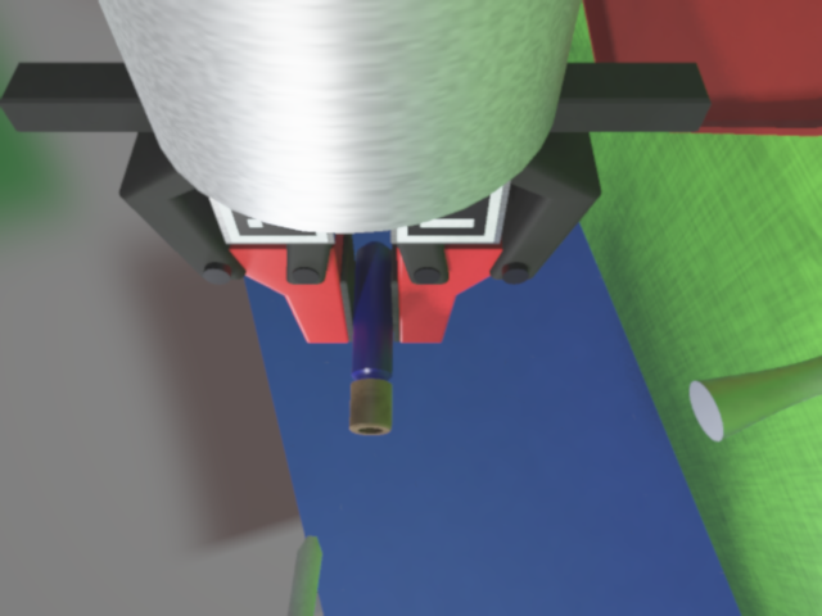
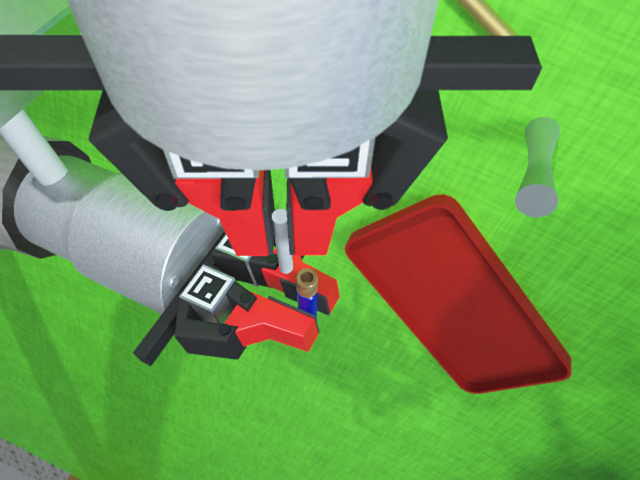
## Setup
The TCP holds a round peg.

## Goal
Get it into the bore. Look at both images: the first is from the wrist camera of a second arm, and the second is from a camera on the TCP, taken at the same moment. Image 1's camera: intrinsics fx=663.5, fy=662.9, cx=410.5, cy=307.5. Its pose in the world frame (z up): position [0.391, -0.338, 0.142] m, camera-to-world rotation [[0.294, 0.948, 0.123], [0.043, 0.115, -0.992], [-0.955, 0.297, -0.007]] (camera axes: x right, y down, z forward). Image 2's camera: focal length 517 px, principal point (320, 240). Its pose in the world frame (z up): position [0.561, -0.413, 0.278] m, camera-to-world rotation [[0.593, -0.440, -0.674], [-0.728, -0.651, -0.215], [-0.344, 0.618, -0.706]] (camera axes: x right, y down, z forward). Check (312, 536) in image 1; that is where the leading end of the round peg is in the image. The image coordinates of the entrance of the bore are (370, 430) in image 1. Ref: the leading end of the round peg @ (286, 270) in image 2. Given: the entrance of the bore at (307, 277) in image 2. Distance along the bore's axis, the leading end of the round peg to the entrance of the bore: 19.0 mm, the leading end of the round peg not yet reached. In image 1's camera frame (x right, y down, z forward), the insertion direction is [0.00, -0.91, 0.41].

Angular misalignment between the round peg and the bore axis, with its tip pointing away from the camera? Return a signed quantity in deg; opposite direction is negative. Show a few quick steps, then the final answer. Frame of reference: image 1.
If it were straight, the round peg would be seen about 85° from end-on
It's seen about 89° from end-on
Its rear end leans 89 - 85 = 4° farther from the camera, so its tip points closer to the camera
=> -4
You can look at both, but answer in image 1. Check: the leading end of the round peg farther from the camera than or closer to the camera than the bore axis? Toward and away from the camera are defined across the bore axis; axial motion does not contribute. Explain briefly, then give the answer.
Image 1: tip at (312, 536), bore at (370, 430)
Image 2: tip at (286, 270), bore at (307, 277)
Let g be the gap along the axis, d the offset away from image 1's camera, and s the offset to the right in image 1
s ≈ -9.6 mm
In image 1 it looks 18.0 mm out along the axis: 0.97 g + 0.24 d + 0.01 s = 18.0
In image 2 it looks -6.6 mm across the axis (right is positive): 0.81 d + 0.58 s = -6.6
Solving: g = 19.0 mm, d = -1.3 mm
=> Closer
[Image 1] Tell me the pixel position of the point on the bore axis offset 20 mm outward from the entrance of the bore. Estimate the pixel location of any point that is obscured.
(367, 543)
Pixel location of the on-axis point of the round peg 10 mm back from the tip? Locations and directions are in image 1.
(302, 599)
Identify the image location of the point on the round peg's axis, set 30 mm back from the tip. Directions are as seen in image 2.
(281, 229)
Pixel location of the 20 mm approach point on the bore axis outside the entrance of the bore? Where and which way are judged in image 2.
(306, 249)
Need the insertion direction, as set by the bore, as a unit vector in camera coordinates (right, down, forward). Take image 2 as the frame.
[-0.01, 0.52, 0.85]
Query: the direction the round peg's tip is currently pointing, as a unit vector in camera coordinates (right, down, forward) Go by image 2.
[-0.02, 0.42, 0.91]
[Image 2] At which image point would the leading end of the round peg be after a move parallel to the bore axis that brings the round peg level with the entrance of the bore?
(288, 295)
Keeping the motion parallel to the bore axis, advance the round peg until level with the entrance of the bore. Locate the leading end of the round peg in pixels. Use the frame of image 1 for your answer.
(318, 427)
